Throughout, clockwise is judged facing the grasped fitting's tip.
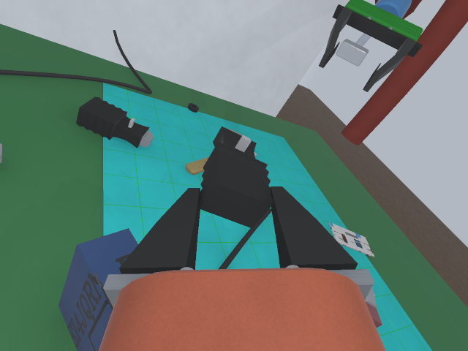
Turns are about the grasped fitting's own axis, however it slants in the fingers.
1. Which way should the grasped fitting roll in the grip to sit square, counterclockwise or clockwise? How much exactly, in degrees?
Clockwise, 29°
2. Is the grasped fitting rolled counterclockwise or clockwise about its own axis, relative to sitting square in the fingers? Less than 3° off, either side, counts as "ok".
Counterclockwise
